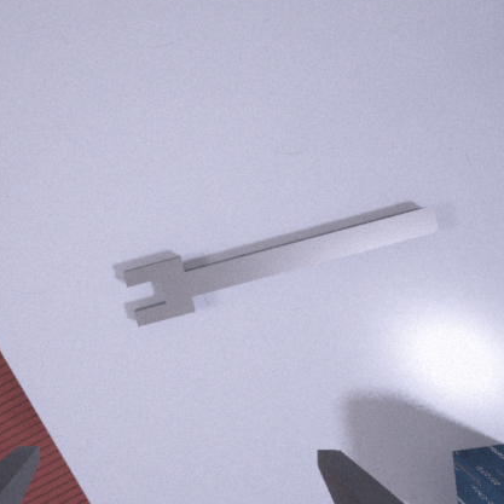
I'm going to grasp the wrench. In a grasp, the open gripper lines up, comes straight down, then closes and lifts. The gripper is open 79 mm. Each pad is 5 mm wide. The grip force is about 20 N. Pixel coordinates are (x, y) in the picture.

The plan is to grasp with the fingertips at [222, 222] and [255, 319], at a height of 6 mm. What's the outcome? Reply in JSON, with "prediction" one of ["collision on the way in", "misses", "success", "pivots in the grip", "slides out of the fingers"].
{"prediction": "success"}
